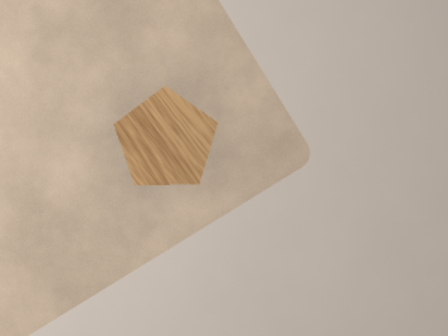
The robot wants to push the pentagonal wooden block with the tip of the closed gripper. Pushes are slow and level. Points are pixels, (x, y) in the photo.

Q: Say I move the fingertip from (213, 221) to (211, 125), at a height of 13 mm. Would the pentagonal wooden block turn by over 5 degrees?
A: Yes
